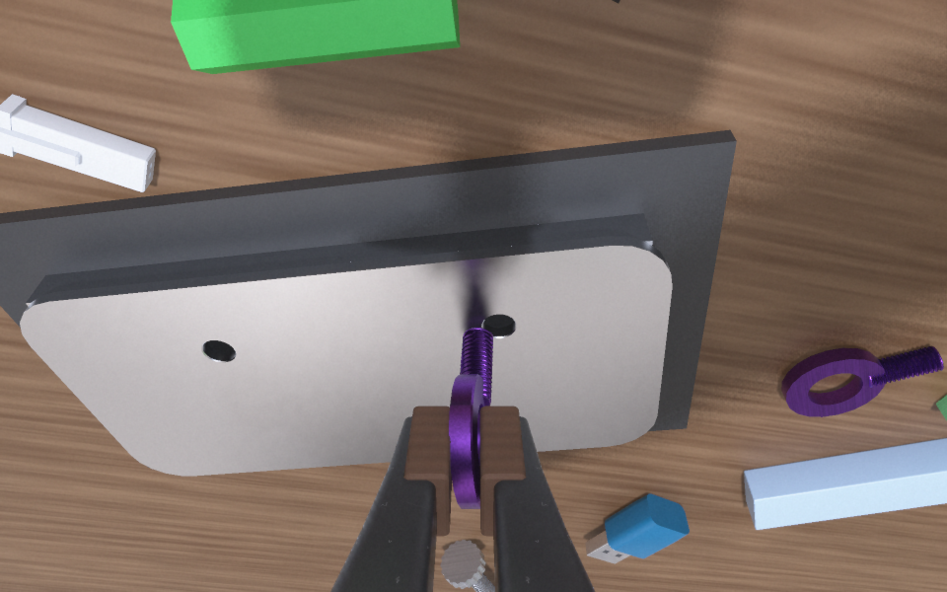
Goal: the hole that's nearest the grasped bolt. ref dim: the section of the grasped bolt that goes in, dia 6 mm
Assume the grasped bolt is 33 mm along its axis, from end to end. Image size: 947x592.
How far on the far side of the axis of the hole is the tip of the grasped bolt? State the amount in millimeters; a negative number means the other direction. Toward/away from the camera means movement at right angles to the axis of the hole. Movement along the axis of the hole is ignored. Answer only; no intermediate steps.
2.0
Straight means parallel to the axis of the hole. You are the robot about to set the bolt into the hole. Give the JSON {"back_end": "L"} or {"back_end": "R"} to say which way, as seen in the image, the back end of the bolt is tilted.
{"back_end": "L"}
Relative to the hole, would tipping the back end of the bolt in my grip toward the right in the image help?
Yes
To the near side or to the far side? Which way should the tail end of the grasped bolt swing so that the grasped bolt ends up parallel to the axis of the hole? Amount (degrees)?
near side, 4°
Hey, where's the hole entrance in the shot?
(499, 326)
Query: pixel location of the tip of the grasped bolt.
(478, 336)
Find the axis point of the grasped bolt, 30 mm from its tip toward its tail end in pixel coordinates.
(469, 484)
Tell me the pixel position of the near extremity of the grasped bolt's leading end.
(477, 326)
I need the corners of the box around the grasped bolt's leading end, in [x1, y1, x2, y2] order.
[462, 327, 493, 345]
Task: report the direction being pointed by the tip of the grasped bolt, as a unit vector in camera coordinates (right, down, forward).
[0.05, -0.74, 0.67]
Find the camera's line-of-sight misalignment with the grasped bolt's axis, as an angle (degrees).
52°
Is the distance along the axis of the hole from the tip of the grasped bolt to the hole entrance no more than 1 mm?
yes
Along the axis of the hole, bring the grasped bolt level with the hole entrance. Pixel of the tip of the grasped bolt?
(478, 334)
